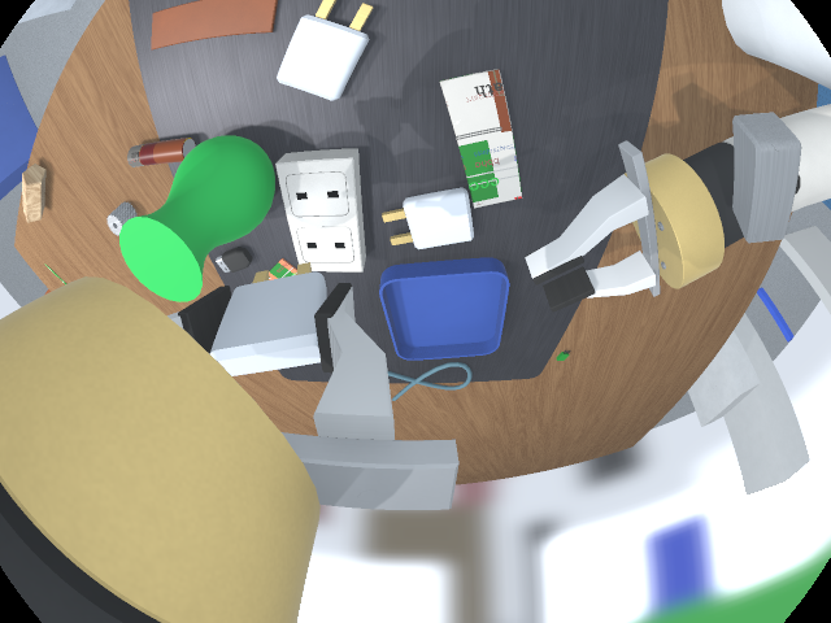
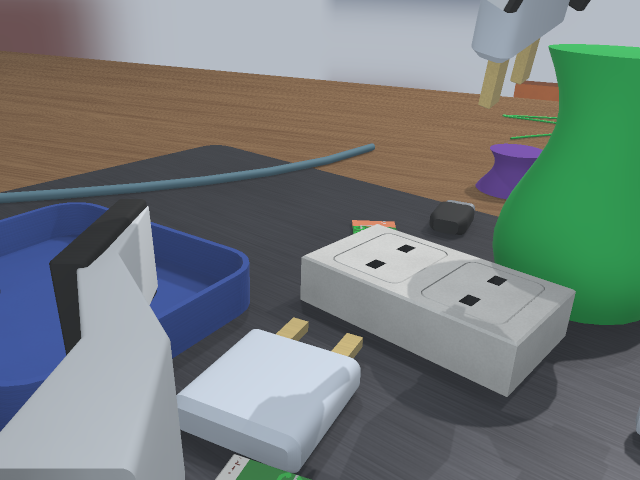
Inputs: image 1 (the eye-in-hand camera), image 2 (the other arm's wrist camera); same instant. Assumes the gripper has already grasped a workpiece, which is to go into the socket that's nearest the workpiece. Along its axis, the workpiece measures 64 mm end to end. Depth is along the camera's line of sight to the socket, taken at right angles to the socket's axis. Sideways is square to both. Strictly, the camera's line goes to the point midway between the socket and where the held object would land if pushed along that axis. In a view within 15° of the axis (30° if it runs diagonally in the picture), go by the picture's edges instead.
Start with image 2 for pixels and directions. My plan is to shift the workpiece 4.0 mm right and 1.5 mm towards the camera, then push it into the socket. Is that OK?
Not yet. Swing the workpiece's tail end 5.0° left and 18.1° away from the camera, pivoting on its tip. Then make that move, and guide it straight in.
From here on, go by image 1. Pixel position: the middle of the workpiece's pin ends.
[283, 270]
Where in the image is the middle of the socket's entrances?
[317, 195]
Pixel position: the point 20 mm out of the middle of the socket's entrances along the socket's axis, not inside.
[309, 209]
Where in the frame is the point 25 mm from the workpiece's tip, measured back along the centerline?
[277, 297]
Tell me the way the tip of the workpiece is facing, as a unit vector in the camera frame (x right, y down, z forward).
[-0.25, -0.57, 0.78]
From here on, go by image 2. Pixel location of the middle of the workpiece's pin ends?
[504, 92]
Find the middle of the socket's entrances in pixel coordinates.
[483, 290]
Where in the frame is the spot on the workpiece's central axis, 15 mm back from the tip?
[515, 48]
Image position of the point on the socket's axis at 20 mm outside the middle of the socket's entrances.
[492, 241]
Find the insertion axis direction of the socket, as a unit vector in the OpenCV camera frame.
[-0.04, 0.91, 0.41]
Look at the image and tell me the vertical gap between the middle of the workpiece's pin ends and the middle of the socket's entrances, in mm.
72.4
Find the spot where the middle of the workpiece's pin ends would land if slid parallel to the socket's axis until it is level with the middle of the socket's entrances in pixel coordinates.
[473, 286]
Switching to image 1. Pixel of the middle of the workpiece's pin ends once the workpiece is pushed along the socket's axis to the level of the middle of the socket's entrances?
[318, 200]
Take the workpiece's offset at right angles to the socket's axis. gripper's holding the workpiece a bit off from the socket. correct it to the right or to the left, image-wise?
to the left
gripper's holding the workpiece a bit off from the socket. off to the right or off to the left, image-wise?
to the right
